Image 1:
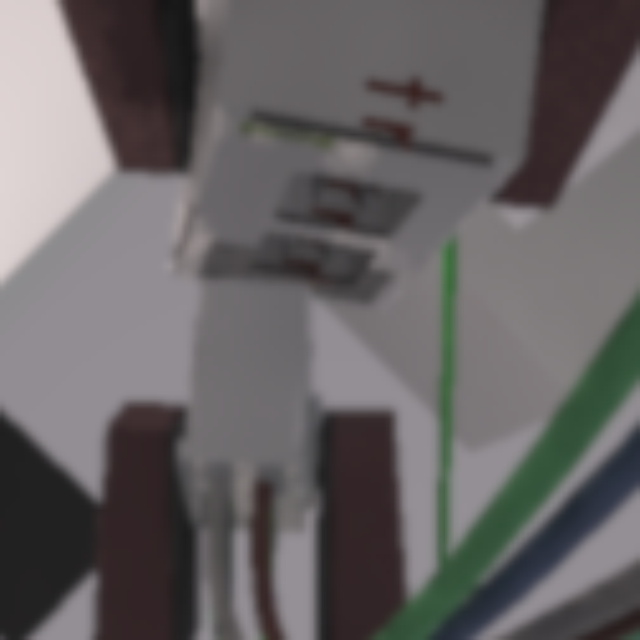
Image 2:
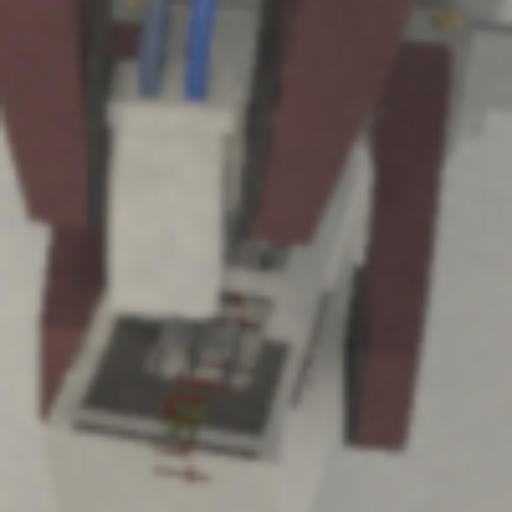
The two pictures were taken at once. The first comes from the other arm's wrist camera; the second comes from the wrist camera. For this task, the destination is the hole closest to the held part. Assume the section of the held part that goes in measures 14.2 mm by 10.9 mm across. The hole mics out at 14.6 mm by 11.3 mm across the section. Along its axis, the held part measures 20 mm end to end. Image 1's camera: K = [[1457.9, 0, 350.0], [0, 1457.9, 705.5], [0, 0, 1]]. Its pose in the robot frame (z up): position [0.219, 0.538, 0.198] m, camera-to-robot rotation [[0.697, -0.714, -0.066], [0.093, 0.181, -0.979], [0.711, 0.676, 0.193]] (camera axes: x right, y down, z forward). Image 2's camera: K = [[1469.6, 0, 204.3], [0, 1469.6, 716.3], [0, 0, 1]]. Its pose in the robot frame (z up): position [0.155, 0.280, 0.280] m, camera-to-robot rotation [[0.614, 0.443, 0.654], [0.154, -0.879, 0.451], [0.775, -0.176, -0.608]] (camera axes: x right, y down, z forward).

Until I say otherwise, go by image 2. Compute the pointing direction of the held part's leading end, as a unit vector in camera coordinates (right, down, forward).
[-0.06, 0.80, 0.60]
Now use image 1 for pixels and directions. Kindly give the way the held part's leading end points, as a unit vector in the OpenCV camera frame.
[0.06, -0.96, 0.28]
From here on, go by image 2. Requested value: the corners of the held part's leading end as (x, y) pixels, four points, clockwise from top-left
x=116, y=261, x=218, y=268, x=216, y=319, x=106, y=312
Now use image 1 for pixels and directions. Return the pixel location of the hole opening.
x=311, y=259
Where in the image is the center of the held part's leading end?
x=259, y=317
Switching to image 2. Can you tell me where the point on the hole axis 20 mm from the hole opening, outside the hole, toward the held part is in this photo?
x=209, y=167
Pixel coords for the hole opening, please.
x=210, y=334
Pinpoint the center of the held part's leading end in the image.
x=164, y=289
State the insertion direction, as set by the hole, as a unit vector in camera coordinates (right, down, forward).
[0.00, 0.58, 0.82]
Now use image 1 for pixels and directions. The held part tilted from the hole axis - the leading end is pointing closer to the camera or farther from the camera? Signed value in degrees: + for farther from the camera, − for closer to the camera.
17.9
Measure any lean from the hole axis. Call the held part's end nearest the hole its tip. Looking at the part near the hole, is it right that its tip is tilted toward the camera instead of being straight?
No
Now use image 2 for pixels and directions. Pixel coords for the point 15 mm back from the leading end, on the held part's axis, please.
x=171, y=137
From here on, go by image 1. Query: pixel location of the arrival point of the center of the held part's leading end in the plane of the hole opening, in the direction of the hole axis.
x=266, y=256
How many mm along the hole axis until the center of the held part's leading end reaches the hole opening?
6 mm
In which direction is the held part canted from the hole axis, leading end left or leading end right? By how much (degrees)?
left, 1.5°
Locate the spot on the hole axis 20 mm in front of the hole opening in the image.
x=288, y=458
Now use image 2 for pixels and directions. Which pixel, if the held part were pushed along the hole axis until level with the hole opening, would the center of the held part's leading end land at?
x=166, y=337
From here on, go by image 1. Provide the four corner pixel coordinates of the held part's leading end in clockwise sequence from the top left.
x=199, y=275, x=312, y=282, x=314, y=356, x=211, y=350
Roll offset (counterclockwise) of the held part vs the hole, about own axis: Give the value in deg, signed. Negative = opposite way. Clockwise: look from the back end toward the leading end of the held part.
11.7
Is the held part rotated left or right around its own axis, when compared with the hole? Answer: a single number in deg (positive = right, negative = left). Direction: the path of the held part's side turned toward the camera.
-11.7
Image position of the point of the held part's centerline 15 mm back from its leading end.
x=247, y=453
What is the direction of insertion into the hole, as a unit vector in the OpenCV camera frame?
[0.12, -0.99, -0.03]
